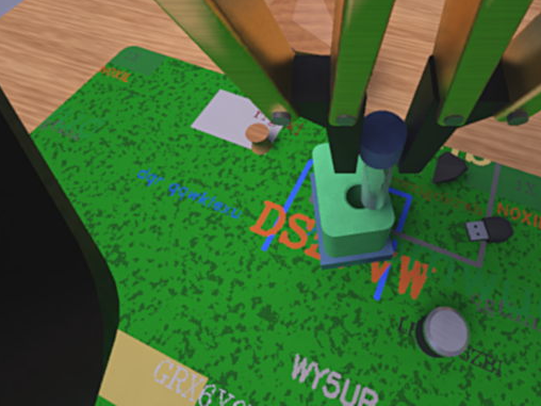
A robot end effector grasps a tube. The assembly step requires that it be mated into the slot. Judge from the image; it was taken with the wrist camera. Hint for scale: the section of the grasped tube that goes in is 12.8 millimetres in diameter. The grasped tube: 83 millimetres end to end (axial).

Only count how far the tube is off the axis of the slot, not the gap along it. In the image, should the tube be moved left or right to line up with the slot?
Left

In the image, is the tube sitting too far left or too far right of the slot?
Right

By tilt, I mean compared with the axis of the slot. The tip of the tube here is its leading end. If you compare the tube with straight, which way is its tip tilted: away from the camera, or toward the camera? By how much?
Away from the camera, 10.7 degrees

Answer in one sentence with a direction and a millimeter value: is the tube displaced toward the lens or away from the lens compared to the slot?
It is displaced 3.2 mm toward the lens.
